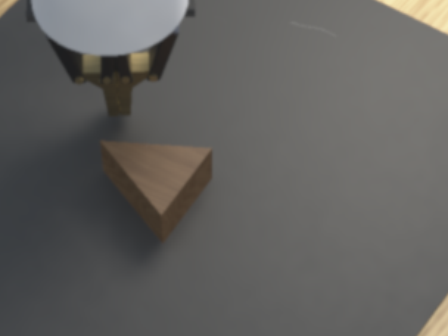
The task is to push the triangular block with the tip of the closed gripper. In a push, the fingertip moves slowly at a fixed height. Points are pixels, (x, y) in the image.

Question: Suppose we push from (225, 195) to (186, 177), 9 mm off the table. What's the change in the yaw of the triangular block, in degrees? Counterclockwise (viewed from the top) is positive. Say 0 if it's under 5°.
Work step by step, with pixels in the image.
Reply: In the image, it goes mostly left.
The center of mass is at (158, 182).
The push's line passes above the center of mass.
Pushing left, above the center of mass, turns it counterclockwise.
Answer: 32
